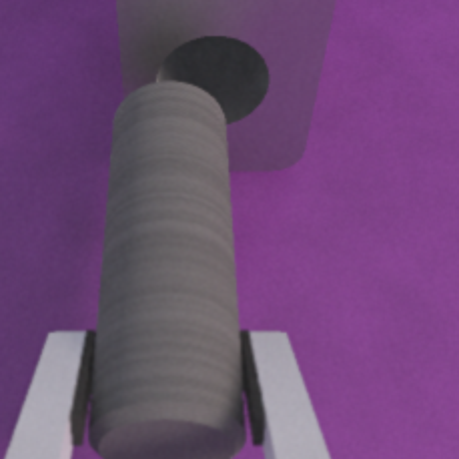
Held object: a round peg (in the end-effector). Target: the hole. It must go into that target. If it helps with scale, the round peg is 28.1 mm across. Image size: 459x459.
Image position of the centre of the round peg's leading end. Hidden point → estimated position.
(169, 123)

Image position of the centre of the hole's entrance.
(212, 84)

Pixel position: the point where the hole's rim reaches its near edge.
(213, 35)

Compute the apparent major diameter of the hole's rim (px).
113 px

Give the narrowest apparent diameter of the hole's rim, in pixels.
90 px

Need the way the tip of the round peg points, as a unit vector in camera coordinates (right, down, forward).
[0.01, -0.80, 0.60]

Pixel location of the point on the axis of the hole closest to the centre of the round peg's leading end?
(214, 113)

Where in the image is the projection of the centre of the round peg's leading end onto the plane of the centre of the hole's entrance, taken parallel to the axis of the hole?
(169, 94)

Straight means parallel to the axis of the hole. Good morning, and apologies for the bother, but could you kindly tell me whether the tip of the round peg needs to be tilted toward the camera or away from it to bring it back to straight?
Toward

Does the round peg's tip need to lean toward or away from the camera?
It needs to lean toward the camera.

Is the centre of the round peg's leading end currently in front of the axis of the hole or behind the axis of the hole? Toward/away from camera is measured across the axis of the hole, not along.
behind

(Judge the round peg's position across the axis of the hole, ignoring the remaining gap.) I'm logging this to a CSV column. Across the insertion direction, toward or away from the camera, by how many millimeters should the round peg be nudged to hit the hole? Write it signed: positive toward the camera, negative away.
2.8

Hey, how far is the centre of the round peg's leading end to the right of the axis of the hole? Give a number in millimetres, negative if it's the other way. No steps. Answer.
-11.2

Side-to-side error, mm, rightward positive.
-11.2 mm

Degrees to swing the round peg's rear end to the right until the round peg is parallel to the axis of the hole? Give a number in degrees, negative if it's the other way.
0
